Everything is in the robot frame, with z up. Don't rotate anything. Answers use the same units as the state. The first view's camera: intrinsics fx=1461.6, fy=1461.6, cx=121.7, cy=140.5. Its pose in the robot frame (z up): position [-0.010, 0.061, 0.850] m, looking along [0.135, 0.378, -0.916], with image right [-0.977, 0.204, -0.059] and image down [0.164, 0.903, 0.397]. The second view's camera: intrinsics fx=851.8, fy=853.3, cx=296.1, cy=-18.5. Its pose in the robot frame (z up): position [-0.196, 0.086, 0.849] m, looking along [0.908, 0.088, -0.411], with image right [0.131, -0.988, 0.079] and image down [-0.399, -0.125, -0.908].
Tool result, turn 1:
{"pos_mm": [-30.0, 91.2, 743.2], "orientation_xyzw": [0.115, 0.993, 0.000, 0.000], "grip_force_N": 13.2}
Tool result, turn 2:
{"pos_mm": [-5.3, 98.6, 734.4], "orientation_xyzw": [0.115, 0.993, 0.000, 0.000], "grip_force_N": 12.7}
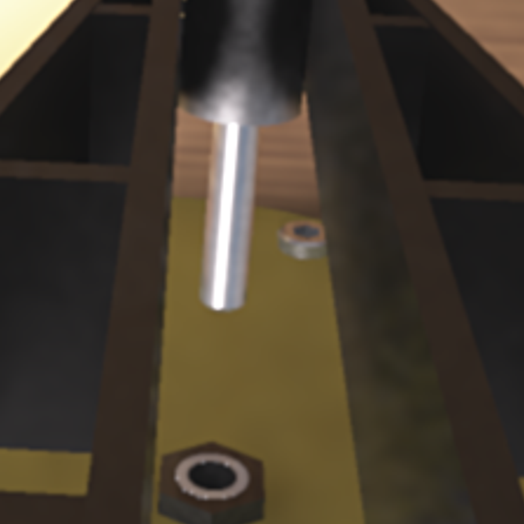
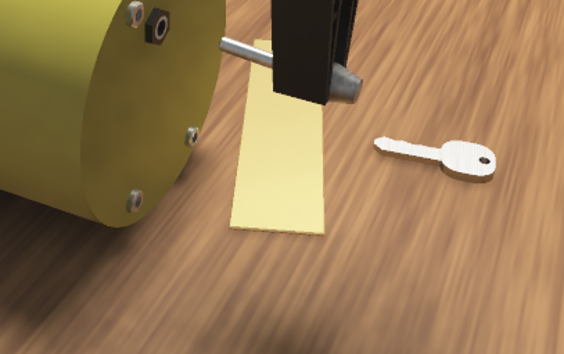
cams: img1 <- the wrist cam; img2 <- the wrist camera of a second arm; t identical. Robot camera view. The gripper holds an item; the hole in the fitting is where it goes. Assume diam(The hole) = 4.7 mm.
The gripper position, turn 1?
[-30.0, 91.2, 743.2]

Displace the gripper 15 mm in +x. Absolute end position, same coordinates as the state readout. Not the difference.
[9.7, 98.6, 734.4]
